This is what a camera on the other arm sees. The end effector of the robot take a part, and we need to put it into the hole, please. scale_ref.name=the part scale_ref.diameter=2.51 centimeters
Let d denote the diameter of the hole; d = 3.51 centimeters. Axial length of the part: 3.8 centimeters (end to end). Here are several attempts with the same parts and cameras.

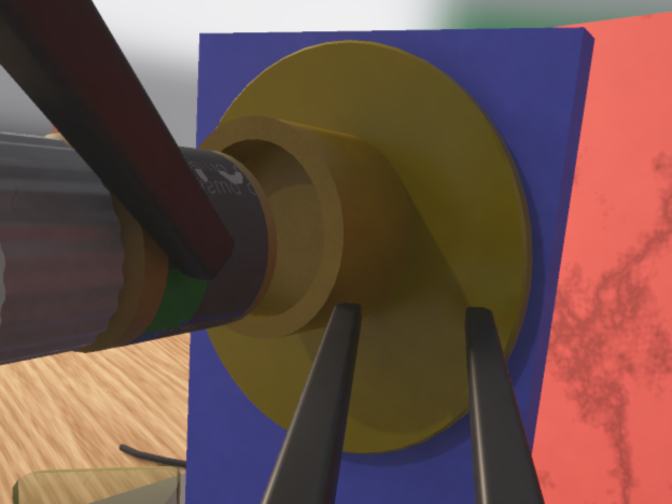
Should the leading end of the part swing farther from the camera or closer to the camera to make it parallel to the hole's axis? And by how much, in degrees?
2 degrees closer
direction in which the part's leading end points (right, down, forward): [0.44, -0.15, 0.88]
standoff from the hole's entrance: 27 mm

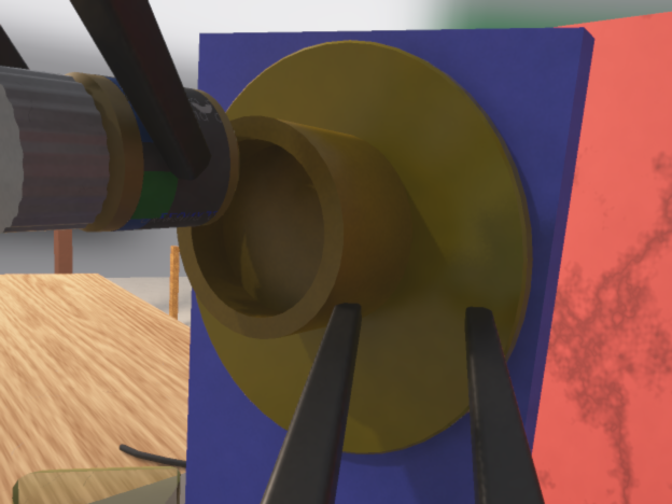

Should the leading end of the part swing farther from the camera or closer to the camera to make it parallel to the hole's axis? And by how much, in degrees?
6 degrees farther
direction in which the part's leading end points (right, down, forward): [0.56, -0.18, 0.81]
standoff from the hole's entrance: 6 mm

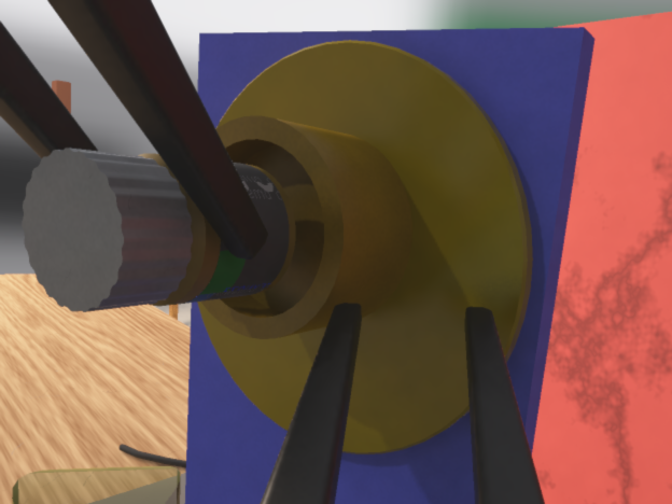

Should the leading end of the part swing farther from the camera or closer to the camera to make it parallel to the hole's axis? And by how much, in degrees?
0 degrees
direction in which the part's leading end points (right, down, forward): [0.47, -0.13, 0.87]
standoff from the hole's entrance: 0 mm

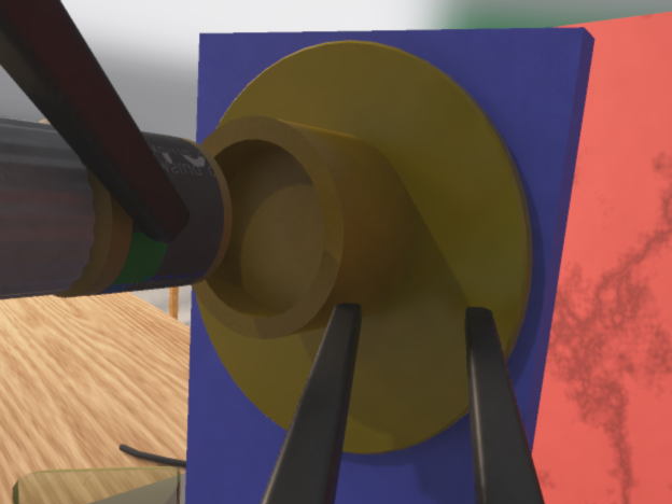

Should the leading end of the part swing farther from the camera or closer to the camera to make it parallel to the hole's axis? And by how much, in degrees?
0 degrees
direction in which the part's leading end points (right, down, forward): [0.47, -0.13, 0.87]
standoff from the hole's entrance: 17 mm

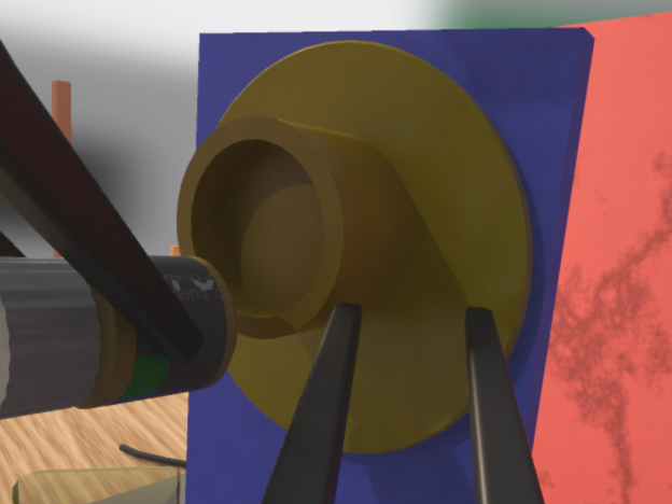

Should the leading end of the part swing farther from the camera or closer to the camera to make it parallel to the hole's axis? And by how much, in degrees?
7 degrees farther
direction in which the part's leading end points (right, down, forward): [0.58, -0.07, 0.81]
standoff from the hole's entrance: 10 mm

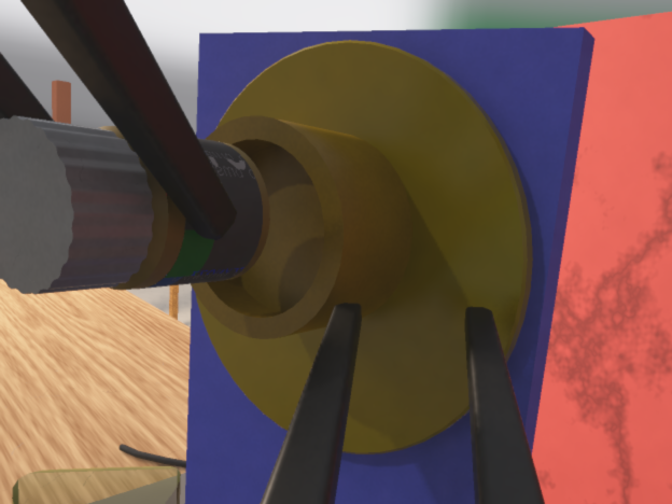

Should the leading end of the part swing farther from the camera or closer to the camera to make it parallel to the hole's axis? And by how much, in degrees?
0 degrees
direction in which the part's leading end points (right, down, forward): [0.47, -0.13, 0.87]
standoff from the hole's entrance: 7 mm

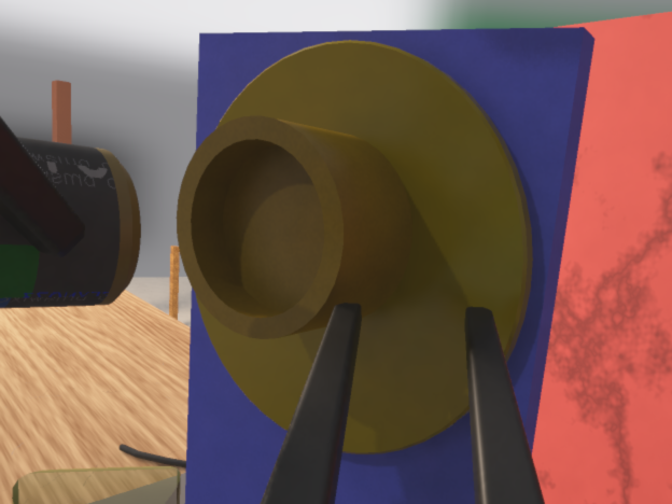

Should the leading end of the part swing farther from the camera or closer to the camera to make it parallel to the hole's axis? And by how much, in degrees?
16 degrees farther
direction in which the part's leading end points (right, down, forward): [0.69, -0.05, 0.72]
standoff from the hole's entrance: 27 mm

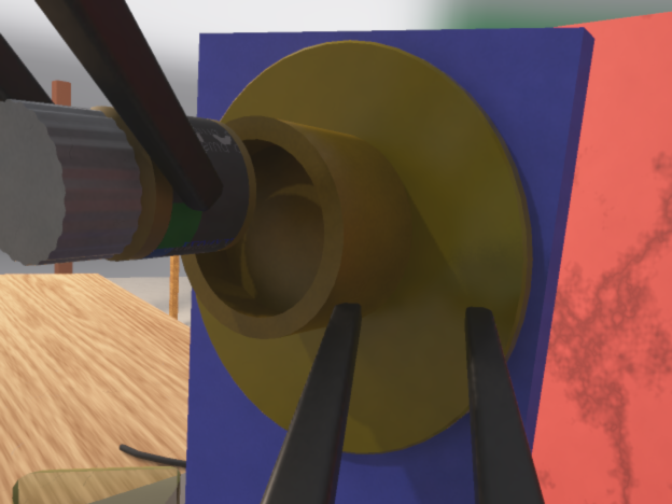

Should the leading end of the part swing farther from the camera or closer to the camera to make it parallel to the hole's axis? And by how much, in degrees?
2 degrees farther
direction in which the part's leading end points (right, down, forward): [0.50, -0.18, 0.85]
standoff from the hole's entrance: 3 mm
